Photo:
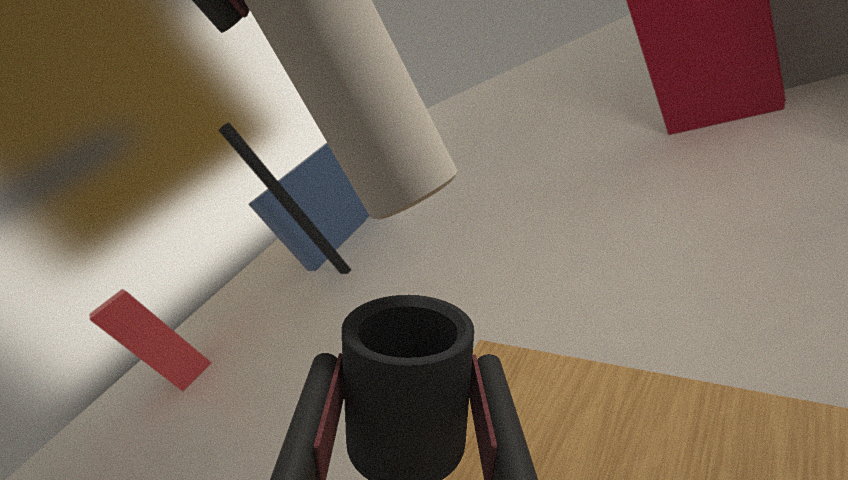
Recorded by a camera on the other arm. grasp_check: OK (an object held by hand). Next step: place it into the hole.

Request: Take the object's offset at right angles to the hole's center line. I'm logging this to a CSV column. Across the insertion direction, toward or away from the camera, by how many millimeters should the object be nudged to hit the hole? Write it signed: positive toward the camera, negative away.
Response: 2.9
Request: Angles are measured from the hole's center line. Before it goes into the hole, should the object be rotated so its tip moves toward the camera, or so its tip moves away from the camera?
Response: It should be rotated so its tip moves away from the camera.
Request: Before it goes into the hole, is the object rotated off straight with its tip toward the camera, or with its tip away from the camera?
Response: It's rotated with its tip toward the camera.
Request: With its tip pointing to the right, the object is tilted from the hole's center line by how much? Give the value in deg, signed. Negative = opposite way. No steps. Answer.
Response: 30
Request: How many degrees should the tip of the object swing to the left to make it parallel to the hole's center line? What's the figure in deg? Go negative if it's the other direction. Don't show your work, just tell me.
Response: 30
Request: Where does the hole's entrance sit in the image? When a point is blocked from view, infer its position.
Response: [408, 323]
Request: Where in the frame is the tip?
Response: [415, 197]
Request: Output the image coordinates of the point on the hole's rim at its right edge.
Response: [457, 324]
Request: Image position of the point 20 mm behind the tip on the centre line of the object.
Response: [375, 122]
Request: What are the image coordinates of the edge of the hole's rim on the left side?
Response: [358, 322]
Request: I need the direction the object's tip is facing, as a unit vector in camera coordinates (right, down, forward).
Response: [0.47, 0.85, 0.24]
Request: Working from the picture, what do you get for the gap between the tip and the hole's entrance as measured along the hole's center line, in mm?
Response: 33.8
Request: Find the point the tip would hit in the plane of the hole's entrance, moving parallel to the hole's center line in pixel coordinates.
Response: [412, 318]
